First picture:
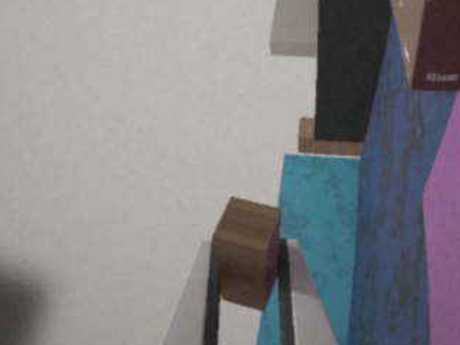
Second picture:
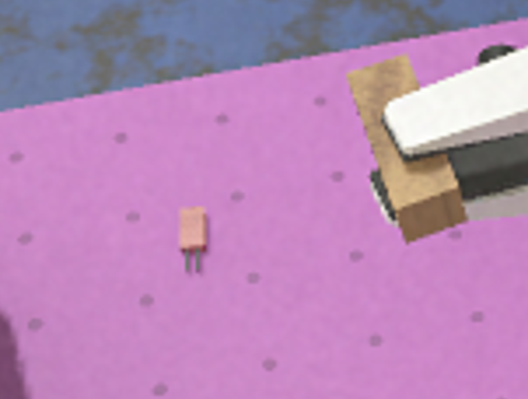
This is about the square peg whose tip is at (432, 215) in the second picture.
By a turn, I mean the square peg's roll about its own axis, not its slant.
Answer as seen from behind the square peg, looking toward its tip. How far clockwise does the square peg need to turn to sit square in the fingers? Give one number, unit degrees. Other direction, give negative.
-19
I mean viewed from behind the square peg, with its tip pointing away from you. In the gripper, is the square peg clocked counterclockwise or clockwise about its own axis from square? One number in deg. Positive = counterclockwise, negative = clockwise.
-19
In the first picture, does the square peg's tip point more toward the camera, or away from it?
Away
